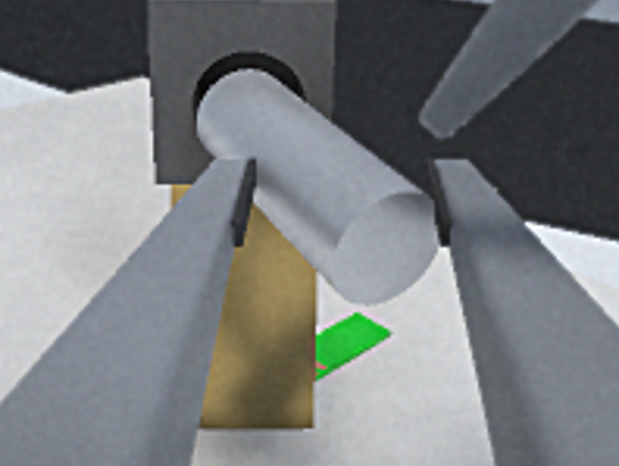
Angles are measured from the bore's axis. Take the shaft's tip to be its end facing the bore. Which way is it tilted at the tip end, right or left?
left
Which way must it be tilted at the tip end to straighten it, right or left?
right
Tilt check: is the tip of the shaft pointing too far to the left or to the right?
left
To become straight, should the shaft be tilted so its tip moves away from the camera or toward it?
It should be tilted so its tip moves away from the camera.
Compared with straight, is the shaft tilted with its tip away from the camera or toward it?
It's tilted with its tip toward the camera.
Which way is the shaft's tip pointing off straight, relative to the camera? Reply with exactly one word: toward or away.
toward
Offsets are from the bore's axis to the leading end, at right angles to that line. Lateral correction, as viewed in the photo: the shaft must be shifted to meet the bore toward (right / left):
Right
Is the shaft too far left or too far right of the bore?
left
